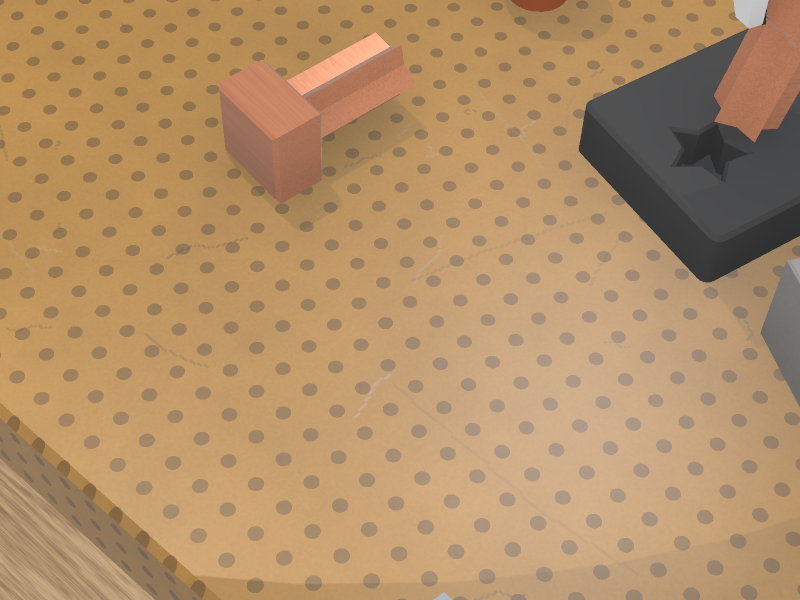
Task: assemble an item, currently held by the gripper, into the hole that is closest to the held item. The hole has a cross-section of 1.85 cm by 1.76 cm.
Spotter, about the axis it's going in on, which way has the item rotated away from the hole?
Clockwise

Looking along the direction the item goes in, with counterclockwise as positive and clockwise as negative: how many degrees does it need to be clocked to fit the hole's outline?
6°

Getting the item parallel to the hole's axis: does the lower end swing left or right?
right

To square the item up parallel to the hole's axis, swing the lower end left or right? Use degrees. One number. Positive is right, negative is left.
11

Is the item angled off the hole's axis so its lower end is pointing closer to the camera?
yes

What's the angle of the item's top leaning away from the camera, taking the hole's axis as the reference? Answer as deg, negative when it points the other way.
11

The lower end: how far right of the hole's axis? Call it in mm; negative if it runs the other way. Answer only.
5.9

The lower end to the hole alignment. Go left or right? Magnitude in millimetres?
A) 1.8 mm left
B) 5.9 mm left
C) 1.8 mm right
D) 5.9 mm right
B

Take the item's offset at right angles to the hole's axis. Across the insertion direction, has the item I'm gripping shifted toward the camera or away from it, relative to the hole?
It has shifted away from the camera.

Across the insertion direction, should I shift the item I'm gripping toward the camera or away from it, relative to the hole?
I should shift it toward the camera.
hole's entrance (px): (707, 148)
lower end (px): (742, 117)
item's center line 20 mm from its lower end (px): (778, 51)
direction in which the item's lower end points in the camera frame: [-0.26, 0.68, 0.69]
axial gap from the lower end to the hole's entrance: 2.2 mm
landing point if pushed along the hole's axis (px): (740, 123)
